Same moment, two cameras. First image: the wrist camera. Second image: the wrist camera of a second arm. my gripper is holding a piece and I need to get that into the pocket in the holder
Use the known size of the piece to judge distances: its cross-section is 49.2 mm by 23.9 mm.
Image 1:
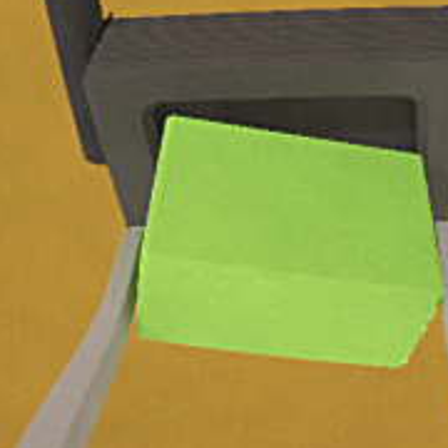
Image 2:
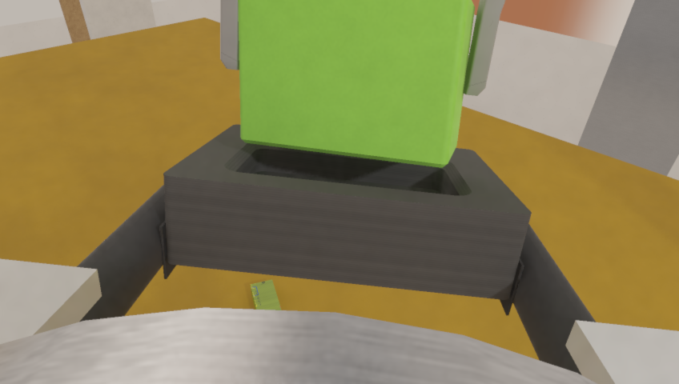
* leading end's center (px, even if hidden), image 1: [286, 177]
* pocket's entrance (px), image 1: [287, 159]
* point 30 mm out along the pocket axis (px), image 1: [276, 274]
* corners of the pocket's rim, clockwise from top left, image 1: [148, 109], [419, 102], [416, 204], [173, 208]
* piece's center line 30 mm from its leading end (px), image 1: [284, 300]
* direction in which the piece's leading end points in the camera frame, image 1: [-0.04, -0.64, 0.77]
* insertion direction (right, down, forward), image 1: [0.01, -0.61, 0.79]
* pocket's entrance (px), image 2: [349, 164]
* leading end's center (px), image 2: [351, 145]
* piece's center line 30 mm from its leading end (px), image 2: [359, 15]
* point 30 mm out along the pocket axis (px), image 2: [363, 37]
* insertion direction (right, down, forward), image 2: [-0.10, 0.93, 0.34]
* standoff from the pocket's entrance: 4.6 mm
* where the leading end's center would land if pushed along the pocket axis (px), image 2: [349, 163]
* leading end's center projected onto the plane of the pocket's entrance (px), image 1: [287, 161]

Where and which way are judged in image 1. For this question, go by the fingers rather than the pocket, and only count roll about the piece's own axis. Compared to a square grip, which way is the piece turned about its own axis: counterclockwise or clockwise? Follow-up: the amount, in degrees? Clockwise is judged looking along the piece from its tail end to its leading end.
clockwise, 16°

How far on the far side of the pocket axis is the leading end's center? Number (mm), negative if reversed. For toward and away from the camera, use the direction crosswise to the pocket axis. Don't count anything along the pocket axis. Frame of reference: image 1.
0.6

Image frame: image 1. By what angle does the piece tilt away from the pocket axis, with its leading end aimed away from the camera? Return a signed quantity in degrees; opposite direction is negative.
-2

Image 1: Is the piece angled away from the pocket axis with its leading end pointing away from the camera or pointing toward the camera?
toward

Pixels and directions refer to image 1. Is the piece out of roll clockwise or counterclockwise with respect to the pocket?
clockwise

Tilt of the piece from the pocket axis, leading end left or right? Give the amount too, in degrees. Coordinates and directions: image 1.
left, 3°

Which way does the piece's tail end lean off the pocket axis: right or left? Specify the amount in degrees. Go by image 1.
right, 3°
